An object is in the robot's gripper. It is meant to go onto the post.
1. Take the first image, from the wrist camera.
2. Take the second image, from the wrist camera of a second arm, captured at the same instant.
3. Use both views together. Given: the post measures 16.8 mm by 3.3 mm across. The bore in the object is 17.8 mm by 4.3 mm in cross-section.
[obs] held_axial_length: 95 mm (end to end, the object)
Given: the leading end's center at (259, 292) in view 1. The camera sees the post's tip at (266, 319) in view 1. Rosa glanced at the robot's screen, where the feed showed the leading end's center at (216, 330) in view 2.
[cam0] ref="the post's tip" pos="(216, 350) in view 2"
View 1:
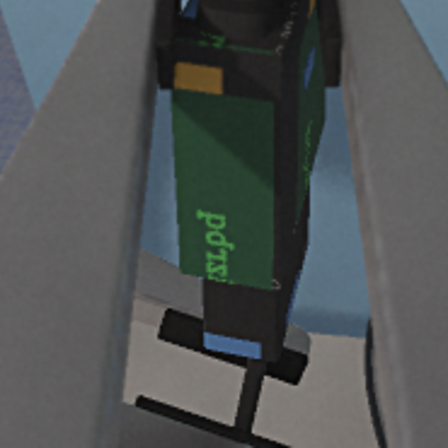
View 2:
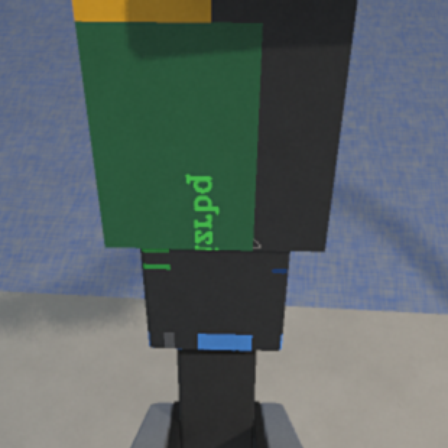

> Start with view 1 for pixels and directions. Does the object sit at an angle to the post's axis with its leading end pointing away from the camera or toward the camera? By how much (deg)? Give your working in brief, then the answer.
If it were straight, the object would be seen about 39° from end-on
It's seen about 40° from end-on
Its back end leans 40 - 39 = 1° away from the camera, so its leading end points toward the camera
Final answer: Toward, 1°

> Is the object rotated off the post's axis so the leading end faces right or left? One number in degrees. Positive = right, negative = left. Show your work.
Leading end at (259, 292)
50 mm back along its center line: (258, 59)
If it were straight, that would be at (306, 67)
The difference has a component of 49.1 px left
At about 6.73 px/mm, that's 49.1 / 6.73 = 7.3 mm
Its back end leans asin(7.3 / 50) = 8° that way, so its leading end points right
Final answer: 8

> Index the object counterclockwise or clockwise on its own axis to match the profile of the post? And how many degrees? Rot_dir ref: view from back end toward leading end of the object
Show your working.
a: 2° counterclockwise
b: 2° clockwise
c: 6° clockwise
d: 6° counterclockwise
Across its leading end, its midline runs from (223, 285) to (295, 298)
Matched to the post, that would run from (223, 286) to (295, 297)
So it's rolled about 2° clockwise
Final answer: a

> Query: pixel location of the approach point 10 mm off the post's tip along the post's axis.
(275, 281)

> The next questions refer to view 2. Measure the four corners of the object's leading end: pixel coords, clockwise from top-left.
(155, 310), (279, 313), (281, 352), (148, 348)

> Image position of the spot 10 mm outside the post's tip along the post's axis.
(216, 308)

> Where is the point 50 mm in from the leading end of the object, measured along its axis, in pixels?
(216, 71)

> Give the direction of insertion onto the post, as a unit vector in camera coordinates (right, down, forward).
[0.00, 0.85, 0.53]

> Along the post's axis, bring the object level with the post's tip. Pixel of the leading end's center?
(216, 356)

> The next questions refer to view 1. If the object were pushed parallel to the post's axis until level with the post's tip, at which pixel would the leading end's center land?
(254, 315)

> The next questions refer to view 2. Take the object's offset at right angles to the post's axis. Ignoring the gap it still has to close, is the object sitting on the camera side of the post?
Yes
